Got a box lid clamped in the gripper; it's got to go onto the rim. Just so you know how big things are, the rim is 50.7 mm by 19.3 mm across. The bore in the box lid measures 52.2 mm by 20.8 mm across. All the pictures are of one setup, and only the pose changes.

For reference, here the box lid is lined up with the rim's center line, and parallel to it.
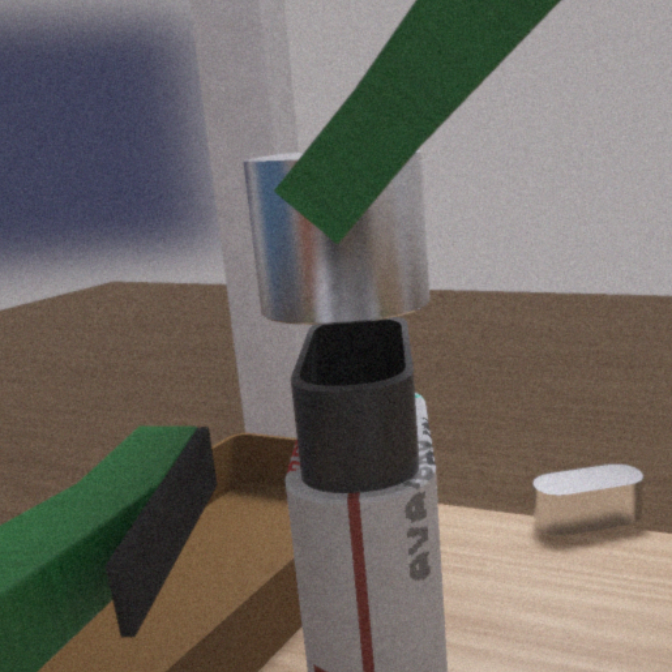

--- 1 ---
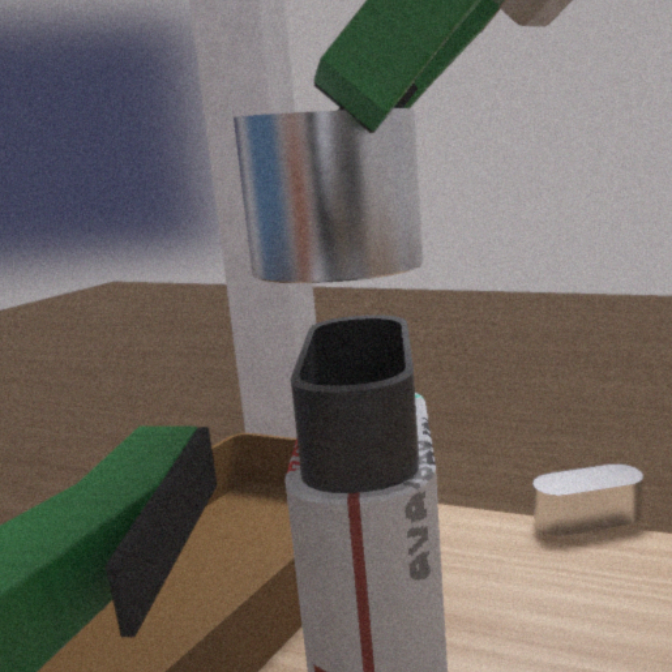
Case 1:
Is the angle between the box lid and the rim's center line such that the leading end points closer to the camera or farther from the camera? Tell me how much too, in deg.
0 degrees
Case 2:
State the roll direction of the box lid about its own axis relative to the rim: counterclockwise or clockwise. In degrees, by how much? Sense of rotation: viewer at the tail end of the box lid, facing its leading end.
0 degrees

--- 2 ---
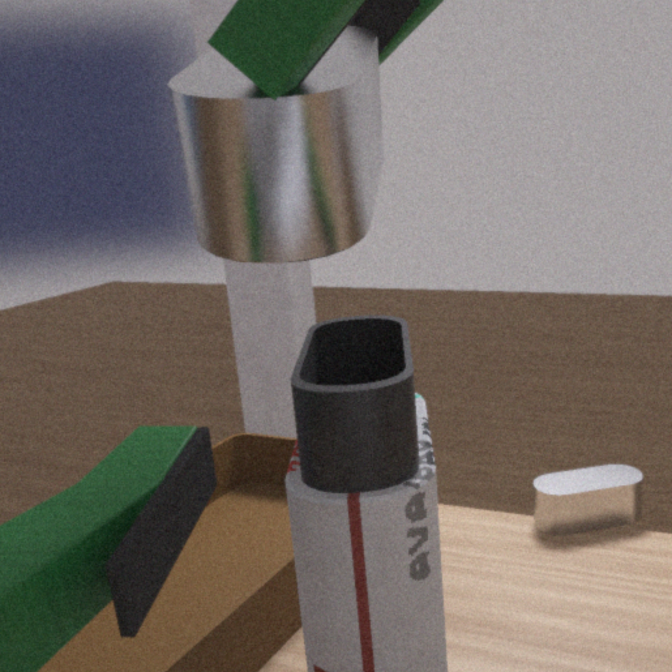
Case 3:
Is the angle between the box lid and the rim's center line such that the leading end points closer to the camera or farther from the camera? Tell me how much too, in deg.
16 degrees farther
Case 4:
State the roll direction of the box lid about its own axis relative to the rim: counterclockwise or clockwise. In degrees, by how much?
5 degrees clockwise

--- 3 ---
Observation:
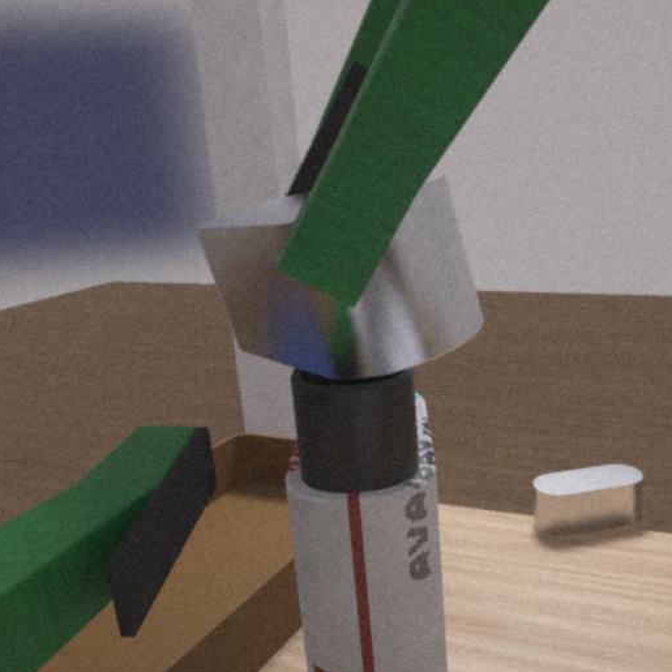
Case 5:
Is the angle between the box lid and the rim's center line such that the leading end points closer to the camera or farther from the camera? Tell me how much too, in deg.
1 degree farther
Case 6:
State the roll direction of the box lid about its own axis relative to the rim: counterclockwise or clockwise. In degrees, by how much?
30 degrees counterclockwise

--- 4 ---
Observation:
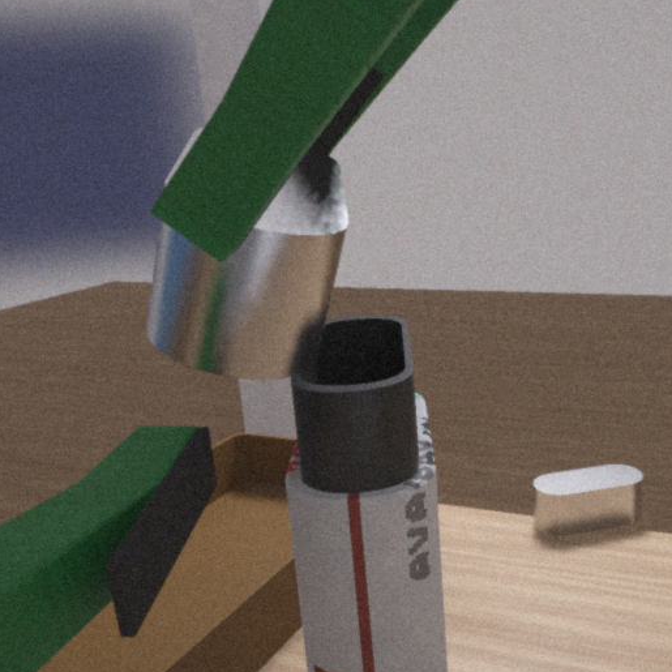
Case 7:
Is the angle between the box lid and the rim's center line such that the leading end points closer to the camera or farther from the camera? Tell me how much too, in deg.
13 degrees farther
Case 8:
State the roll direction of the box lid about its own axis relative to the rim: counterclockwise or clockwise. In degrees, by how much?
6 degrees counterclockwise

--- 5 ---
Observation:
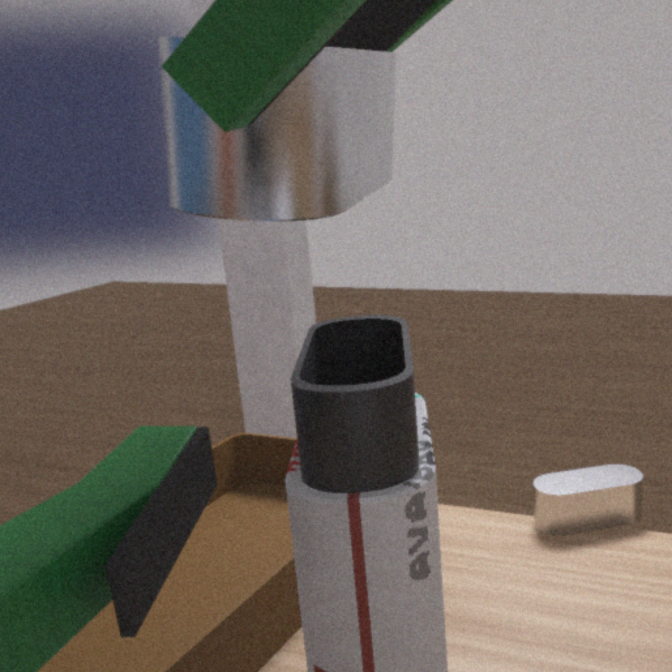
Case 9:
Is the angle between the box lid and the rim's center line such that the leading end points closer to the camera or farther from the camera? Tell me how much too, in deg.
6 degrees farther
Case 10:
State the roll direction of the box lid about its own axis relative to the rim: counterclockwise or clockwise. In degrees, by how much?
12 degrees clockwise

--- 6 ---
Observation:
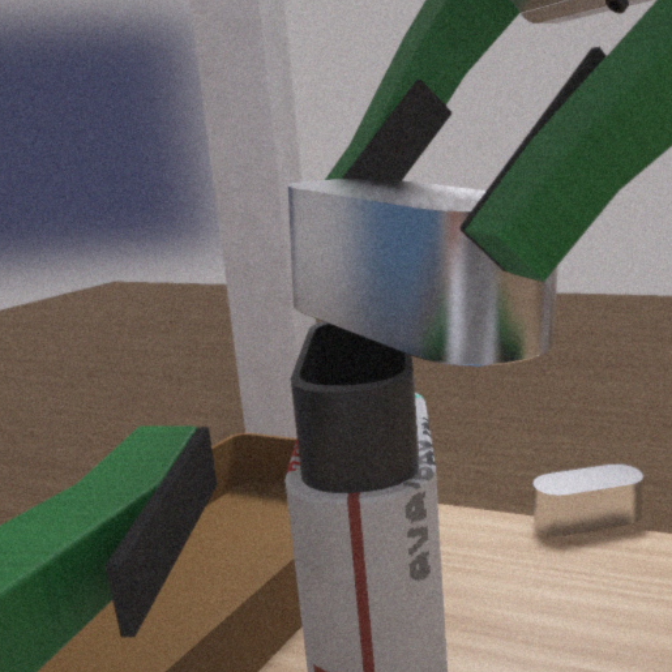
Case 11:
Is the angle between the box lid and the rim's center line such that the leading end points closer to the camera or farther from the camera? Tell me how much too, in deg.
2 degrees farther
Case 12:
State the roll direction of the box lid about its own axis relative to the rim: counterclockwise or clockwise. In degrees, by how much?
35 degrees counterclockwise

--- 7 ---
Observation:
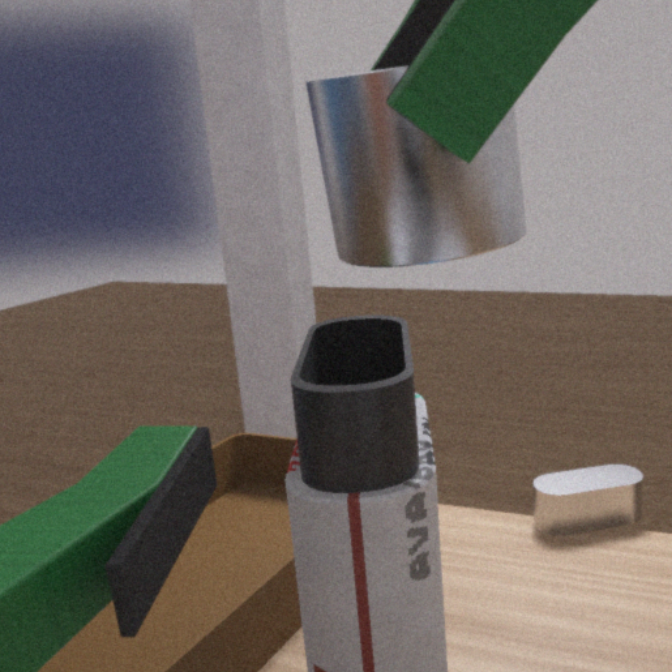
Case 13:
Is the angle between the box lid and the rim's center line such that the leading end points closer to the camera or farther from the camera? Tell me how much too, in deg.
4 degrees farther
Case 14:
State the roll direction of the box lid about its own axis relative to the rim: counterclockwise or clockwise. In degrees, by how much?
2 degrees clockwise
